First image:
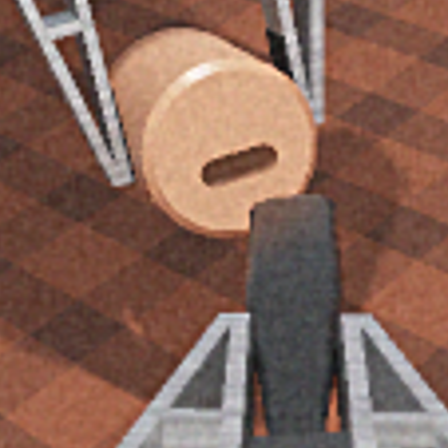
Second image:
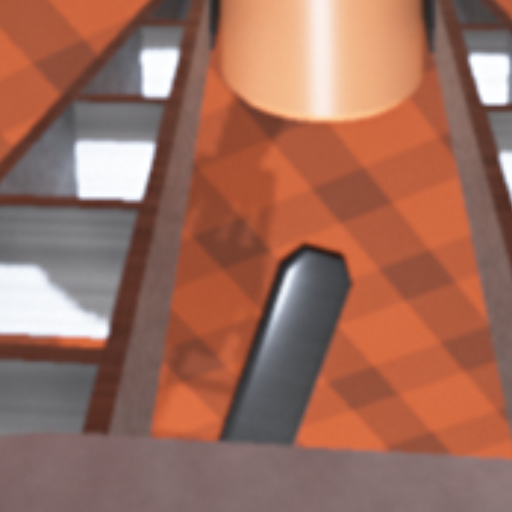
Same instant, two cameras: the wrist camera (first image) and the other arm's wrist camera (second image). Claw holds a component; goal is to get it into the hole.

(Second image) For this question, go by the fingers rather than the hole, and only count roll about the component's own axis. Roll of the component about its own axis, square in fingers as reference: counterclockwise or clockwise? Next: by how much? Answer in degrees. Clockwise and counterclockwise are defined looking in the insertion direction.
counterclockwise, 5.4°

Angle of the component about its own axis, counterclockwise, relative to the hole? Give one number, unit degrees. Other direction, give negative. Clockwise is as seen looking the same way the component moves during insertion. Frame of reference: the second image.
-7.3

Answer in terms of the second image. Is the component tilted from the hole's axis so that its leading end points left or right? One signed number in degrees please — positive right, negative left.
18.3

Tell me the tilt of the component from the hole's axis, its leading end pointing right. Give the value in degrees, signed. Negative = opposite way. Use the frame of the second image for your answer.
18.3

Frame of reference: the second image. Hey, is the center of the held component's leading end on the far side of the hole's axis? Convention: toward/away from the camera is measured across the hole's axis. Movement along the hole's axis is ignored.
no
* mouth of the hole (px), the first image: (239, 165)
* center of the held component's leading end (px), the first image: (292, 202)
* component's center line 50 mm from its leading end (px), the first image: (295, 329)
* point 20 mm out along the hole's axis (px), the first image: (276, 194)
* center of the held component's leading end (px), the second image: (323, 251)
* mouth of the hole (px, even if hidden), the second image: (323, 69)
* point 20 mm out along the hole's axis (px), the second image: (325, 184)
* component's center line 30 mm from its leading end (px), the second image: (268, 405)
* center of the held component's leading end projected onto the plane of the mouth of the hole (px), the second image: (320, 74)
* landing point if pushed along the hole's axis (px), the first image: (234, 157)

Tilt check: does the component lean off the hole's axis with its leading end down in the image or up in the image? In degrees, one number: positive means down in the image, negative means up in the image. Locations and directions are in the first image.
-3.3

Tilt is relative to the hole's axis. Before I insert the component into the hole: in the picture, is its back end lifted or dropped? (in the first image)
Dropped
